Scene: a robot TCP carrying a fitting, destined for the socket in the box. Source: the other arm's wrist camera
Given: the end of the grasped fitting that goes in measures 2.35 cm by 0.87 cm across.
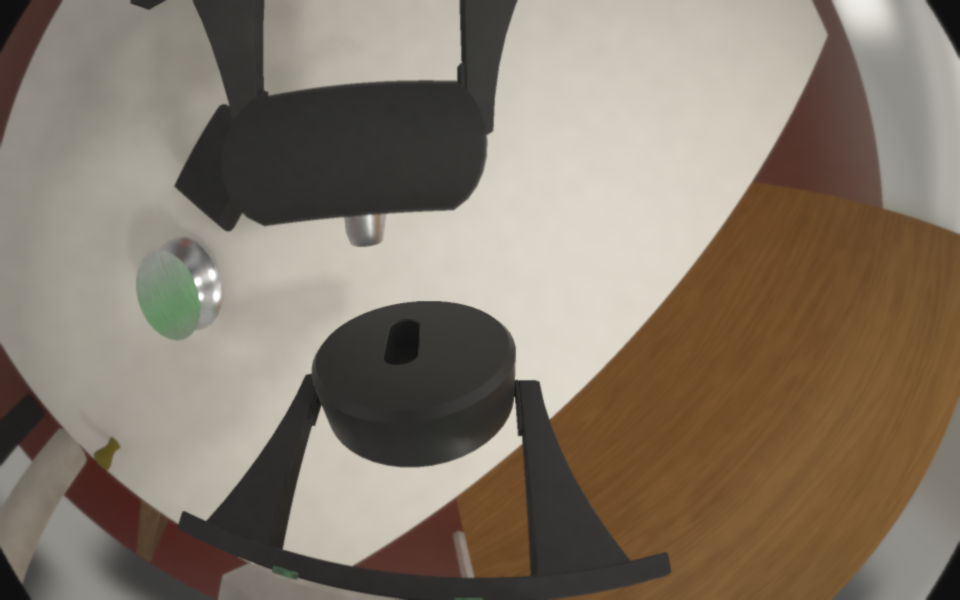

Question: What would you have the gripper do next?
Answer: Swing the fitting's rear end 2° to the left and 6° away from the viewer, pivoting on its leading end. Twist it 6° clockwise, as seen from its rear end. Move the fitting 4.6 mm to the right and 2.9 mm away from the viewer. Then slide it straight in.
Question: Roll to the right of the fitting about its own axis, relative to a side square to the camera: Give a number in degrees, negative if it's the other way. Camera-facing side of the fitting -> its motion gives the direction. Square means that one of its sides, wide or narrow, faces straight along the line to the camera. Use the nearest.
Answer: -6
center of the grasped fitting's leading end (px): (369, 232)
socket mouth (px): (402, 339)
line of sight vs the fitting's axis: 72°
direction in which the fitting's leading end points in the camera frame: [-0.04, 0.87, 0.50]
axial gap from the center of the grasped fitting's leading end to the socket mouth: 32.5 mm
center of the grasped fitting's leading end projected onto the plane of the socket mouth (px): (387, 347)
